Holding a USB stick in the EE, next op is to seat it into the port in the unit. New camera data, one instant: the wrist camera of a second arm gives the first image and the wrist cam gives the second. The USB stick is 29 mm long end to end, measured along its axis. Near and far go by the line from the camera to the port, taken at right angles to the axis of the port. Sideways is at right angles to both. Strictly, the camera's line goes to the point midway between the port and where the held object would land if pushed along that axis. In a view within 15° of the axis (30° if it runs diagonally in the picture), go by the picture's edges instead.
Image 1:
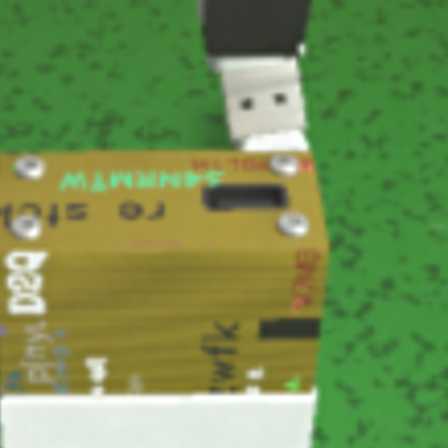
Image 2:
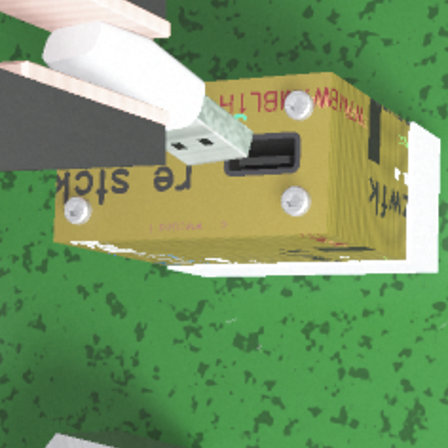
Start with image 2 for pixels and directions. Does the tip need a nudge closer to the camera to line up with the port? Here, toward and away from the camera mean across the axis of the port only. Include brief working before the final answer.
Image 2: tip at (221,149), port at (261,154)
Image 1: tip at (268,130), port at (245,197)
Let g be the gap along the axis, d the offset away from image 2's camera, and s the offset downward in image 2
s ≈ 1.8 mm
In image 2 it looks 5.8 mm out along the axis: 0.55 g + 0.83 d - 0.01 s = 5.8
In image 1 it looks 10.9 mm out along the axis: 0.79 g + 0.18 d - 0.59 s = 10.9
Solving: g = 16.0 mm, d = -3.6 mm
So: no

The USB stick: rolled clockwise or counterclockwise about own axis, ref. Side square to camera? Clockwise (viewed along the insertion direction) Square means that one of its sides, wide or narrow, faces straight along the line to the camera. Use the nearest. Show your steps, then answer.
Across its tip, its midline runs from (218,162) to (224,136)
Square to the camera, that would run from (212,161) to (230,137)
So it's rolled about 33° counterclockwise
So: counterclockwise

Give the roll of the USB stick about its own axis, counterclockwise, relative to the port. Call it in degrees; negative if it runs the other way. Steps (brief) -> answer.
Across its tip, its midline runs from (218,162) to (224,136)
Matched to the port, that would run from (218,162) to (224,136)
So it's rolled about 0°
So: 0

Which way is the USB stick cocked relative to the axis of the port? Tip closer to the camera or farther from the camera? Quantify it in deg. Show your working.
Tip at (221,149)
20 mm back along its center line: (123,78)
If it were straight, that would be at (138,114)
The difference has a component of 32.4 px farther from the camera
At about 6.07 px/mm, that's 32.4 / 6.07 = 5.3 mm
Its tail end leans asin(5.3 / 20) = 15° that way, so its tip points closer to the camera
So: 15° closer

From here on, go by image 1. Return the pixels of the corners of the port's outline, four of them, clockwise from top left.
(207,188), (281,187), (284,206), (208,207)

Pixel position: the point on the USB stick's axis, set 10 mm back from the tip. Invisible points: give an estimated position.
(258,71)

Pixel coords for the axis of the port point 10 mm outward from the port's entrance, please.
(248,149)

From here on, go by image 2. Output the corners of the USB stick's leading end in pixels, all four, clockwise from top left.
(195,141), (254,131), (248,158), (188,166)

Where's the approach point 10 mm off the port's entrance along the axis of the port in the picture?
(229,140)

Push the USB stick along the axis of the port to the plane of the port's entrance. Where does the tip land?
(275,171)

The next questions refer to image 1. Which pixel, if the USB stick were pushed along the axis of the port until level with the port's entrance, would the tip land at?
(263,208)

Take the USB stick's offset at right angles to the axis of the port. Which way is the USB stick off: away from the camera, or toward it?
toward

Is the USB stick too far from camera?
No

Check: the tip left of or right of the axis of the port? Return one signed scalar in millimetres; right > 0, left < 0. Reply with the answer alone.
3.0
